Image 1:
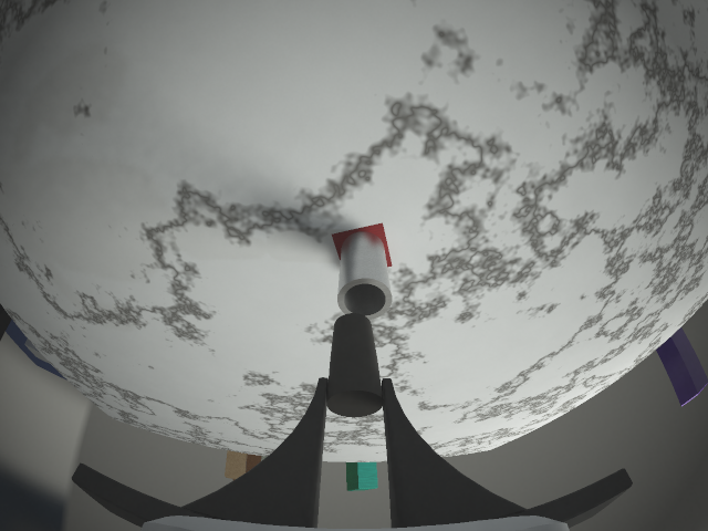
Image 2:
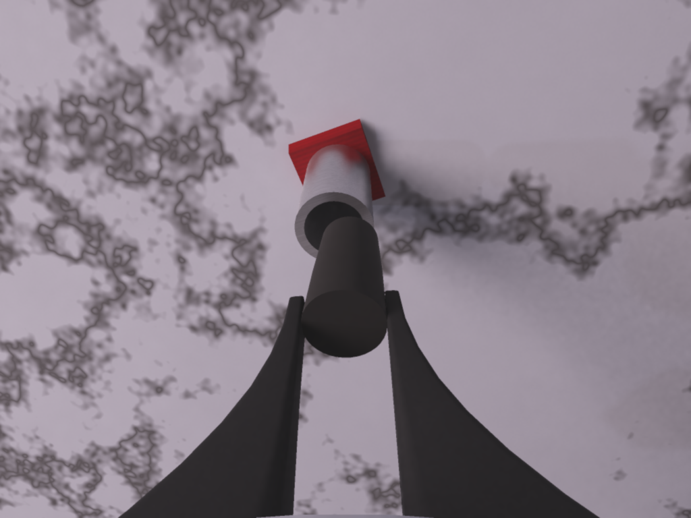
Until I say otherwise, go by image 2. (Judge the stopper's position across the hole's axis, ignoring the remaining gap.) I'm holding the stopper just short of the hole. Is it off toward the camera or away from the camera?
It's off toward the camera.
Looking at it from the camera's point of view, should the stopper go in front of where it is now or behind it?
behind
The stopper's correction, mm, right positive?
-4 mm
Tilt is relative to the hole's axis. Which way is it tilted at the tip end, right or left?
right
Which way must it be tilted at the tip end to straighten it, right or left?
left
